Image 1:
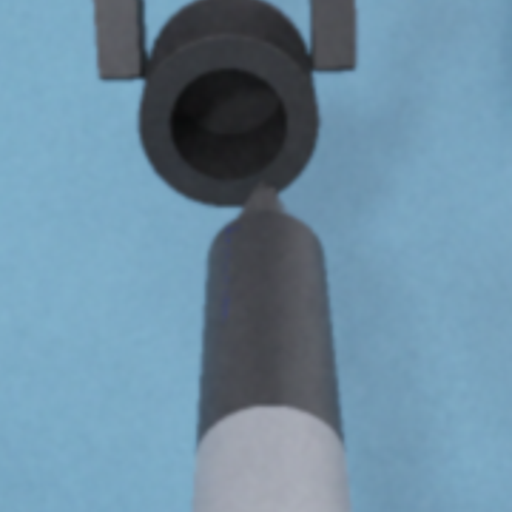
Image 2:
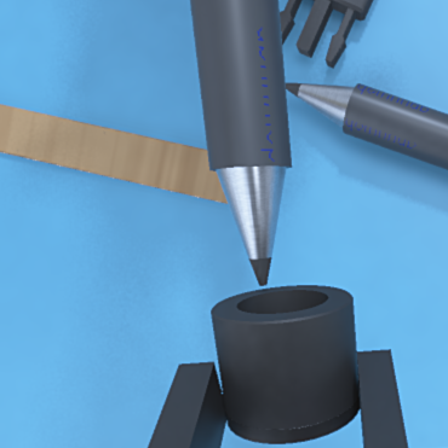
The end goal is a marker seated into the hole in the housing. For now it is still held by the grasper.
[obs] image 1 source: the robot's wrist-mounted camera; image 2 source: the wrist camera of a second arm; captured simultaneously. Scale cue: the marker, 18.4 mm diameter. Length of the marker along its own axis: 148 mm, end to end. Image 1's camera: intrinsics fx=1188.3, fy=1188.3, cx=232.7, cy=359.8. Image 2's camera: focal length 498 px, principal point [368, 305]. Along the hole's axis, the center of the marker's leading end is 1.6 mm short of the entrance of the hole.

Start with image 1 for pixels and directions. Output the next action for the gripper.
Swing the marker's tail end 3 degrees nearer to the camera, pivoting on its leading end. Move the marker 6 mm to the left and 10 mm nearer to the camera. Then guide it straight in.
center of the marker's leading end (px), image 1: [264, 185]
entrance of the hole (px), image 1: [228, 125]
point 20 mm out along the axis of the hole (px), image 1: [227, 172]
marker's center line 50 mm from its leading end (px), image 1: [267, 347]
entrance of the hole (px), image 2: [283, 300]
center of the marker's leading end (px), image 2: [263, 285]
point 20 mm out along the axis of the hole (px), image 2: [273, 209]
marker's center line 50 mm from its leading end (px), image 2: [240, 59]
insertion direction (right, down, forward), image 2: [0.06, 0.96, 0.27]
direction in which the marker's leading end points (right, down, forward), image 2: [0.05, 0.97, 0.22]
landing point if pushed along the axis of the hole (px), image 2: [263, 291]
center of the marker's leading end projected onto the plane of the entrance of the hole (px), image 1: [264, 181]
